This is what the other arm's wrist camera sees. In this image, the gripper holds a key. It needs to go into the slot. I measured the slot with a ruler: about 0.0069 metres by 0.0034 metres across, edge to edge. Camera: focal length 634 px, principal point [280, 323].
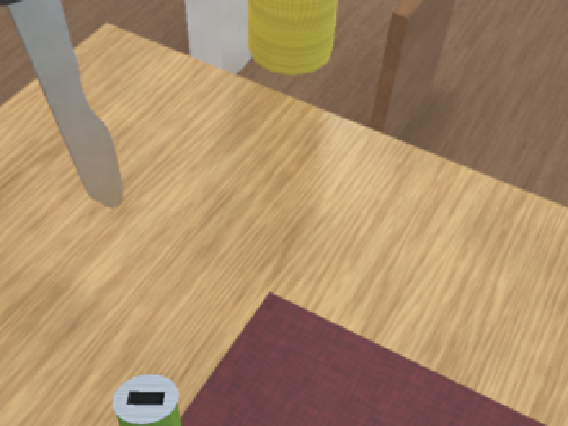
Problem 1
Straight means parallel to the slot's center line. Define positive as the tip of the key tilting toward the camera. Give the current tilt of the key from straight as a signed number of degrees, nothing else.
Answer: -5.7
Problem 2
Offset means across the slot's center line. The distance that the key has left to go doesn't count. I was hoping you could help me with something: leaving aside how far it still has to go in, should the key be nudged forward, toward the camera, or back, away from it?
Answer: forward
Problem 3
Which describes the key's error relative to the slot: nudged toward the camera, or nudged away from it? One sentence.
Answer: It's nudged away from the camera.
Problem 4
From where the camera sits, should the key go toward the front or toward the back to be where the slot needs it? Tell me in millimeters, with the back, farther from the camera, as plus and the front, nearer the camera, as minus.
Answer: -3.7 mm
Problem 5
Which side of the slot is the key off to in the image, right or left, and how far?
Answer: Right, 1.1 mm
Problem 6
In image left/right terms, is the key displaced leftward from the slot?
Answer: No
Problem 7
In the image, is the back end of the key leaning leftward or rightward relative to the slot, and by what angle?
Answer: Leftward, 8.7°
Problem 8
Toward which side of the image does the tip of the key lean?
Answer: Right
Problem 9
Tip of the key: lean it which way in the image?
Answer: Left
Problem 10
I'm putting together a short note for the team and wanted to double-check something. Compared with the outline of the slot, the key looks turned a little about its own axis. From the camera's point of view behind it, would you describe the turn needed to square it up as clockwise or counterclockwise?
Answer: Clockwise
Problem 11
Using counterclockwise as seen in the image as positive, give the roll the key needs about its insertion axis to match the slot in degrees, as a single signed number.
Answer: -31.4
